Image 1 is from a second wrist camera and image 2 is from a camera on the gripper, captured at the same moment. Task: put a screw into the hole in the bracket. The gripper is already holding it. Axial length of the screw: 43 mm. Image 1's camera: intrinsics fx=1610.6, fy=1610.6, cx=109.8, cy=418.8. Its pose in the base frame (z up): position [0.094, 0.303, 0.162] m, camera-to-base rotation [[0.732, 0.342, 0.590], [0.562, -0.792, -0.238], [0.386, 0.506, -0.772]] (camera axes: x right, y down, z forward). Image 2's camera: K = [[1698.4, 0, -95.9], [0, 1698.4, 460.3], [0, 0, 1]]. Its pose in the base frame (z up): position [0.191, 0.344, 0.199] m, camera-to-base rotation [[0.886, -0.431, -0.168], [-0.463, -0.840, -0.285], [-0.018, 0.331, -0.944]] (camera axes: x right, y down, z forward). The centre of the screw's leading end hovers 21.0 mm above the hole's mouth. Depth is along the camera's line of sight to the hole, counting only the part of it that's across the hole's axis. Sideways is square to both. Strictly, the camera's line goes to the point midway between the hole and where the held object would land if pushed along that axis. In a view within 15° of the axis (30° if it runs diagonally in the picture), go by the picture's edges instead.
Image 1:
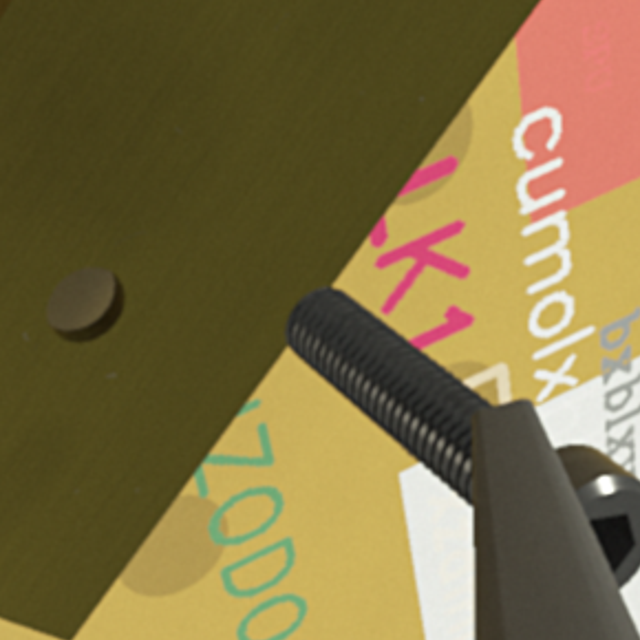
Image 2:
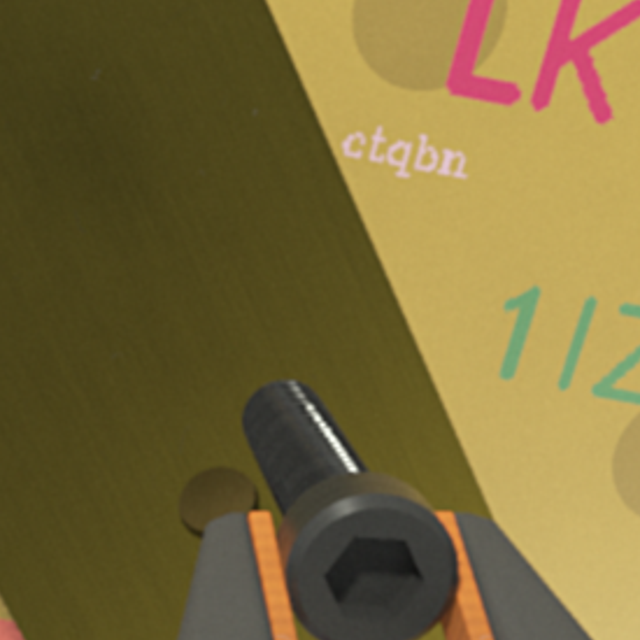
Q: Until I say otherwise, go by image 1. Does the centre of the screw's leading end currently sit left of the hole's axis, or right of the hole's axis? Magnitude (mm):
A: Right, 16.0 mm
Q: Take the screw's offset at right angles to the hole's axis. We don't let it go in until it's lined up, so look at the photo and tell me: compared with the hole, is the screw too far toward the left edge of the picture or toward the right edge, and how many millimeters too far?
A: Toward the right edge, 16.0 mm
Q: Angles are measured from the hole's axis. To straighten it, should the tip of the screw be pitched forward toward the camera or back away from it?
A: The tip should be pitched forward toward the camera.
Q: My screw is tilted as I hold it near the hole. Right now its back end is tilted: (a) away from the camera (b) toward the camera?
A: b
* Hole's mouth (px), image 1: (86, 305)
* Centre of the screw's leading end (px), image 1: (318, 322)
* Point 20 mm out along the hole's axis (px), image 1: (164, 399)
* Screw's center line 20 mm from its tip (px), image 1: (433, 416)
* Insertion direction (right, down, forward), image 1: [-0.39, -0.51, 0.77]
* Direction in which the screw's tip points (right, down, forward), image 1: [-0.40, -0.46, 0.79]
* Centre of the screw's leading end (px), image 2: (282, 418)
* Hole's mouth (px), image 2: (219, 504)
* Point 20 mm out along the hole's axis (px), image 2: (250, 576)
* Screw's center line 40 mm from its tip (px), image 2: (367, 566)
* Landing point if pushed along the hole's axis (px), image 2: (244, 358)
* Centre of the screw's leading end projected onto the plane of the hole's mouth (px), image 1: (223, 232)
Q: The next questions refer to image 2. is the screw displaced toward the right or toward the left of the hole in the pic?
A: toward the right
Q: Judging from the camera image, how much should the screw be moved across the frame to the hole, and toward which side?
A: 9.7 mm toward the left
